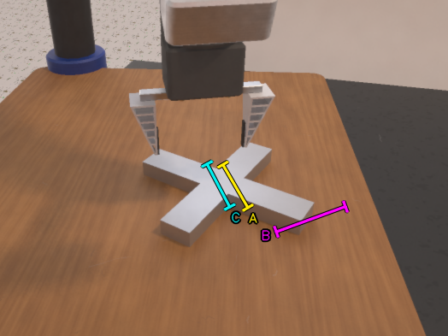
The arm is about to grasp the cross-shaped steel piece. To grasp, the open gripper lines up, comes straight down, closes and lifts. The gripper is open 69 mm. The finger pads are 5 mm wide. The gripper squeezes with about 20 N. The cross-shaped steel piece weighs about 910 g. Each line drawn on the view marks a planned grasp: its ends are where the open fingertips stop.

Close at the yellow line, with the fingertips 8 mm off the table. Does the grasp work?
No.
